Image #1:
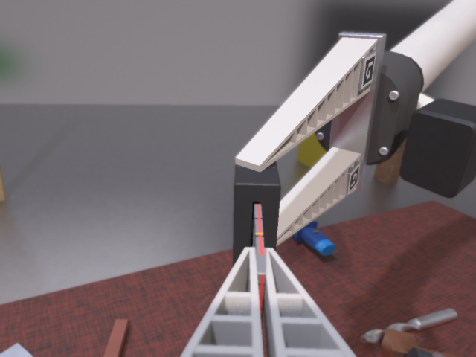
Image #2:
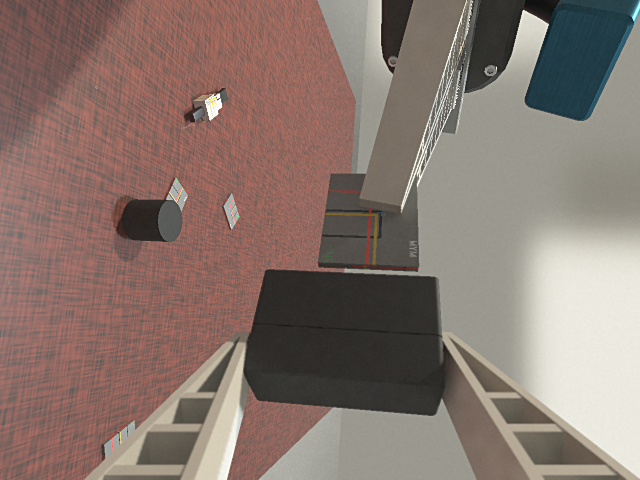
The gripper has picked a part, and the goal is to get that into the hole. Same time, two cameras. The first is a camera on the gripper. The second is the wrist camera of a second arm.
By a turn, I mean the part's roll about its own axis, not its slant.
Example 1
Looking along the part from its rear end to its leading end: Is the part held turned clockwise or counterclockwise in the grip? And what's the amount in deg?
0°
